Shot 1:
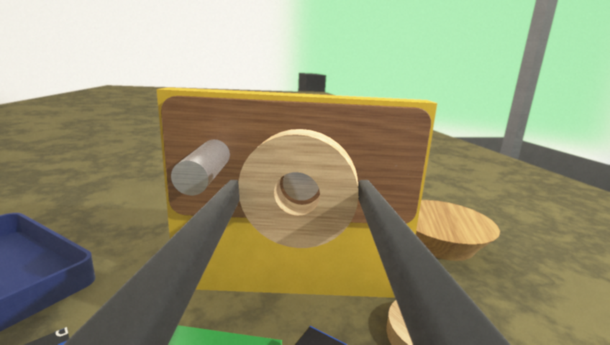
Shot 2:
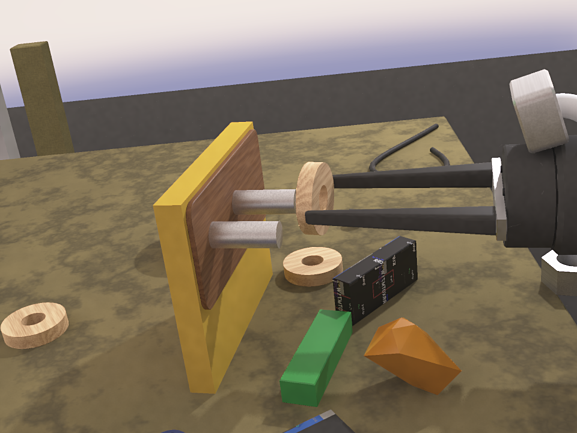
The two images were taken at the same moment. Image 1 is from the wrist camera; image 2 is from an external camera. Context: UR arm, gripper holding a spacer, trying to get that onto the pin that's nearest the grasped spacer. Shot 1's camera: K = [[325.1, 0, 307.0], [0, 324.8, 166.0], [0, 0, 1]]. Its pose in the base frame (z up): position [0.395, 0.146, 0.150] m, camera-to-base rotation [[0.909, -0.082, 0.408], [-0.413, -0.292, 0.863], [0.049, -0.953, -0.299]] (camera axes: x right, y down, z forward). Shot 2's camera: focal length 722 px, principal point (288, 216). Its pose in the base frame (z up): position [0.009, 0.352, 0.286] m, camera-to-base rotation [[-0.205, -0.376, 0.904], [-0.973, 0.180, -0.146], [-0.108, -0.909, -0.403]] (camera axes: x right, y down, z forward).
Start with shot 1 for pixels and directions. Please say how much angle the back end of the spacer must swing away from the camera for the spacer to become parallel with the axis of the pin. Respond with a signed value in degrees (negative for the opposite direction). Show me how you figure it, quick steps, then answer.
Leading end at (300, 184)
10 mm back along its center line: (297, 193)
If it were straight, that would be at (300, 193)
The difference has a component of 0.1 px nearer to the camera
At about 2.3 px/mm, that's 0.1 / 2.3 = 0.0 mm
Its back end leans asin(0.0 / 10) = 0° that way
Answer: 0
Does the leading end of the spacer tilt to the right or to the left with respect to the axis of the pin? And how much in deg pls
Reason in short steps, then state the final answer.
Leading end at (300, 184)
10 mm back along its center line: (297, 193)
If it were straight, that would be at (300, 193)
The difference has a component of 3.2 px to the left
At about 2.48 px/mm, that's 3.2 / 2.48 = 1.3 mm
Its back end leans asin(1.3 / 10) = 7° that way, so its leading end points to the right
Answer: Right, 7 deg
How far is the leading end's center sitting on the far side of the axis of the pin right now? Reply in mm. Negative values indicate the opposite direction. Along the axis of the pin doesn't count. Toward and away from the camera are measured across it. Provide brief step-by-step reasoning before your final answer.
Shot 1: leading end at (300, 184), pin at (301, 183)
Shot 2: leading end at (307, 198), pin at (296, 201)
Let g be the gap along the axis, d the offset away from shot 1's camera, and s the offset to the right in shot 1
s ≈ -0.1 mm
In shot 1 it looks 0.6 mm out along the axis: 0.35 g + 0.94 d = 0.6
In shot 2 it looks 7.7 mm out along the axis: 0.97 g + 0.09 d + 0.21 s = 7.7
Solving: g = 8.2 mm, d = -2.4 mm
Answer: -2.4
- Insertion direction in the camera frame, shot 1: [0.00, -0.30, 0.95]
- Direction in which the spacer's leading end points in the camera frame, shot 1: [0.13, -0.29, 0.95]
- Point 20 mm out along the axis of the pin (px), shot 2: (325, 201)
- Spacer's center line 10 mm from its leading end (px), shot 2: (322, 198)
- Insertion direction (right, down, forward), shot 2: [-0.97, 0.01, 0.24]
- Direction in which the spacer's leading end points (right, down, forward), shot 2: [-0.93, -0.04, 0.35]
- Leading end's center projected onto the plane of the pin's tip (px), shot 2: (296, 198)
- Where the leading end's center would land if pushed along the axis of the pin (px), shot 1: (301, 178)
